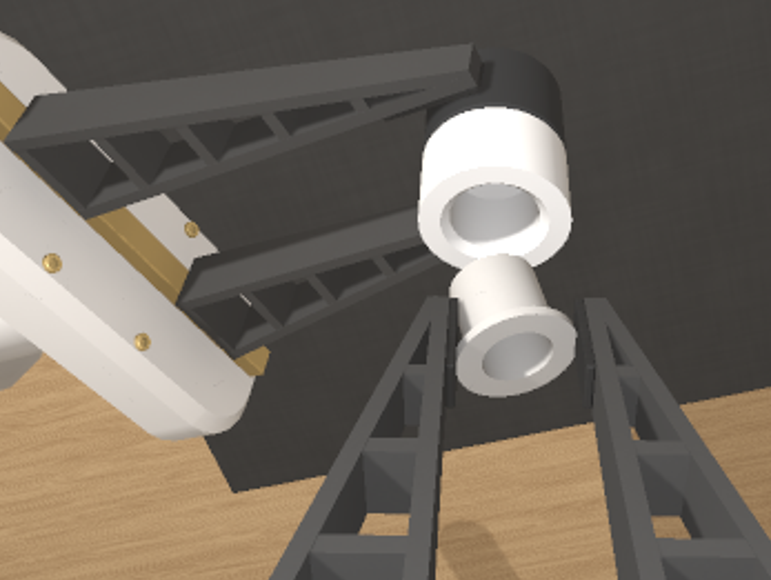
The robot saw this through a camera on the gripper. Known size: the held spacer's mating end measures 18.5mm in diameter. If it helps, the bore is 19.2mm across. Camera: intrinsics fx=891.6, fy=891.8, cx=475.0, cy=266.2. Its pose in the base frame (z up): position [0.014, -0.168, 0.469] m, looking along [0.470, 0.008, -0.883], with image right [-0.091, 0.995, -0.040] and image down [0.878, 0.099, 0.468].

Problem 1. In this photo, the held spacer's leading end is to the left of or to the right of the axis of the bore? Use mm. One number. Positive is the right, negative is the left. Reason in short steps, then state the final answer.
Leading end at [492, 285], bore at [494, 223]
Gap along the axis ≈ 9.1 mm
Pushed straight in, it lands at [492, 253]
Its miss has a component of 2.5 px to the left
Scale that way ≈ 4.68 px/mm
Offset = 2.5 / 4.68 = 0.5 mm
So: -0.5
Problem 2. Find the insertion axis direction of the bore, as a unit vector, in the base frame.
[-0.34, -0.06, -0.94]
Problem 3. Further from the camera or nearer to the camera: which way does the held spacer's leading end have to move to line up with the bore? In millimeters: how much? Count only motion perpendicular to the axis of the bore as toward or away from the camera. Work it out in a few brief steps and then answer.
Leading end at [492, 285], bore at [494, 223]
Gap along the axis ≈ 9.1 mm
Pushed straight in, it lands at [492, 253]
Its miss has a component of 30.1 px further from the camera
Scale that way ≈ 3.24 px/mm
Offset = 30.1 / 3.24 = 9.3 mm
So: nearer, 9.3 mm
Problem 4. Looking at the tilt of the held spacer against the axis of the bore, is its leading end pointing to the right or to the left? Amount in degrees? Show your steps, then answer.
Leading end at [492, 285]
10 mm back along its center line: [504, 320]
If it were straight, that would be at [492, 322]
The difference has a component of 12.4 px to the right
At about 4.92 px/mm, that's 12.4 / 4.92 = 2.5 mm
Its tail end leans asin(2.5 / 10) = 14° that way, so its leading end points to the left
So: left, 14°
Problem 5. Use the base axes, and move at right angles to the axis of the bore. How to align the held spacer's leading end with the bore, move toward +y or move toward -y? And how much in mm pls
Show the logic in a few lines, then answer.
Move to the right ≈ 0.5 mm, along [-0.10, 0.99, -0.02]
Move further from the camera ≈ -9.3 mm, along [0.93, 0.09, -0.34]
y: 0.5 × 0.99 + -9.3 × 0.09 = -0.3 mm
So: -y, 0.3 mm
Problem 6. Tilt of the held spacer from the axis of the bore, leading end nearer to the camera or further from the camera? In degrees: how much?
further, 2°
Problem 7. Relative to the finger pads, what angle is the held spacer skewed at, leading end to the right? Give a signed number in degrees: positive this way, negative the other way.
-15
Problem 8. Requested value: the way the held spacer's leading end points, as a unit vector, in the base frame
[-0.27, -0.30, -0.91]
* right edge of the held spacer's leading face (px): [534, 277]
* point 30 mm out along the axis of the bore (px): [495, 337]
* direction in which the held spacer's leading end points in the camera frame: [-0.24, -0.70, 0.67]
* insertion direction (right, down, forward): [0.01, -0.74, 0.67]
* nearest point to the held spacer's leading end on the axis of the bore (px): [494, 255]
